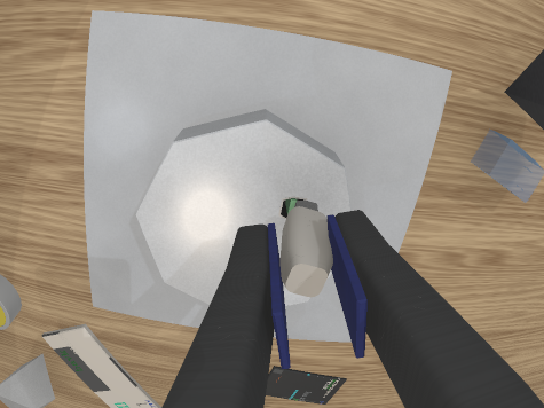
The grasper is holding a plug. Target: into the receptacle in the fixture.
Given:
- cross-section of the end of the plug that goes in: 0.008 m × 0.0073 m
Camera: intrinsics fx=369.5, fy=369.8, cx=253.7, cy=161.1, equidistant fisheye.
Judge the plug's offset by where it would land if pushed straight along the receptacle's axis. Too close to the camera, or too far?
Too far.
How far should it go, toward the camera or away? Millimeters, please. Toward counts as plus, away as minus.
+1 mm
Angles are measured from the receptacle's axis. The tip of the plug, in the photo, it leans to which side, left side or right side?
right
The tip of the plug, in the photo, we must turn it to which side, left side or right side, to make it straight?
left
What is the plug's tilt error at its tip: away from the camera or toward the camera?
The tip is off by 3° away from the camera.
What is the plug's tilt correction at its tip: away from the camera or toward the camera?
The tip needs 3° toward the camera.
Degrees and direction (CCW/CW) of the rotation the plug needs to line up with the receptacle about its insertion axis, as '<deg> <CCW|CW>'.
7 CCW
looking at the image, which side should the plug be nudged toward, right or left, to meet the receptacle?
left
